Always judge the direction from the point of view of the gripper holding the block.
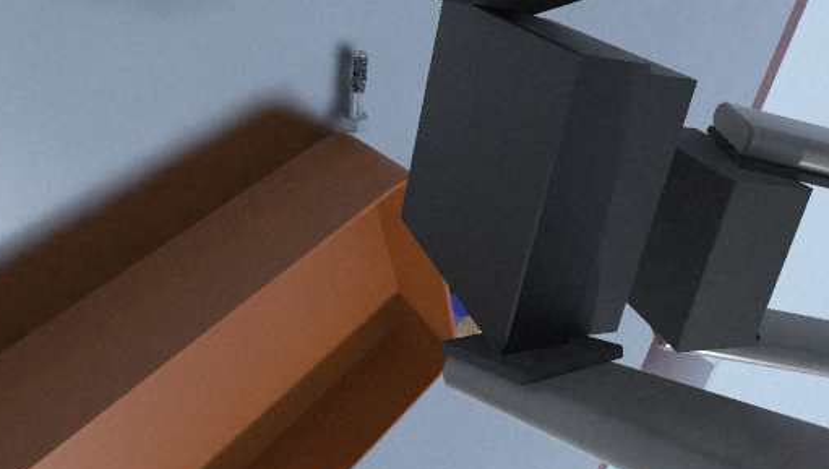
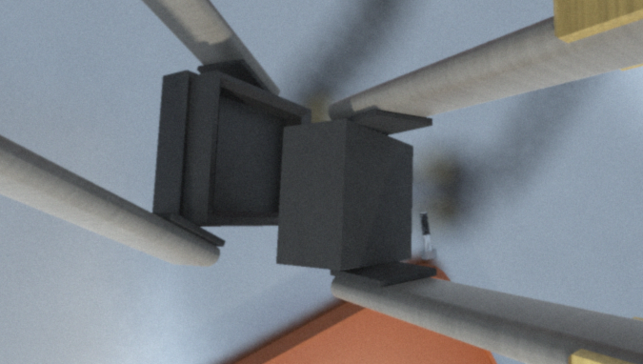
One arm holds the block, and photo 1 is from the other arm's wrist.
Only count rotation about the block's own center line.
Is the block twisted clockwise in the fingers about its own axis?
yes
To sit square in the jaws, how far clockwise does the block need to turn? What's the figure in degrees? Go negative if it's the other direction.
-5
